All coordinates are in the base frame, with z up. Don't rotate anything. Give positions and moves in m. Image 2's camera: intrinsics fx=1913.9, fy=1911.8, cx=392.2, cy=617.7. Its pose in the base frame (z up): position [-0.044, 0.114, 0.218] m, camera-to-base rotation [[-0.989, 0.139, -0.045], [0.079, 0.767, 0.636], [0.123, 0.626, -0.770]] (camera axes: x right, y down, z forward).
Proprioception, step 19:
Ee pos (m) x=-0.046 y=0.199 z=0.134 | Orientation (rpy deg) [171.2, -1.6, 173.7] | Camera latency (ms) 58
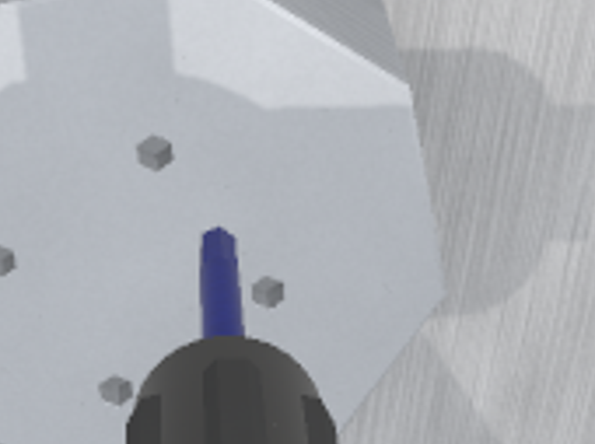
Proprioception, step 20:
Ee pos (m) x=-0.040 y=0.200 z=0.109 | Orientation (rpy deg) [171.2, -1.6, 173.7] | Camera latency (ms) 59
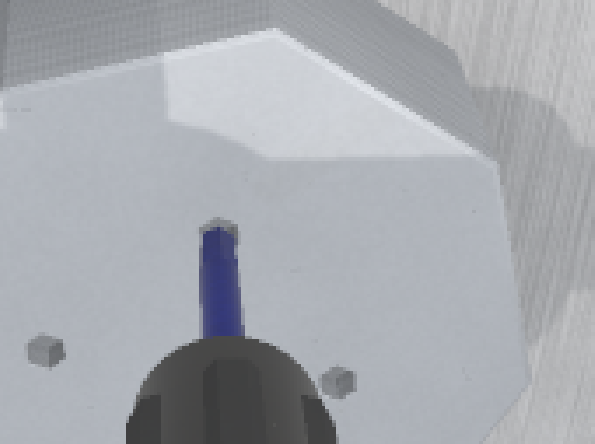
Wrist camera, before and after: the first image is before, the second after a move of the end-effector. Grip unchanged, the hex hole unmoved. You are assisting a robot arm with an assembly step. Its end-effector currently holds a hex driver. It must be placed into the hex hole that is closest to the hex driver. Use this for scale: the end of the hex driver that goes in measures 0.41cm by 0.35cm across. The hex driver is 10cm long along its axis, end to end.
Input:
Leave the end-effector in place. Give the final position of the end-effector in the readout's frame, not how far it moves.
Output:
x=-0.040 y=0.200 z=0.109

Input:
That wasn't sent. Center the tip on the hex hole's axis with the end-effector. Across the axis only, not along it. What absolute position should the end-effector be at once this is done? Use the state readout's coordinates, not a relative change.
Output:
x=-0.040 y=0.201 z=0.109

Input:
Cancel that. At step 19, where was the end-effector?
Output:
x=-0.046 y=0.199 z=0.134

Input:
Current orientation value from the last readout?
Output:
[171.2, -1.6, 173.7]
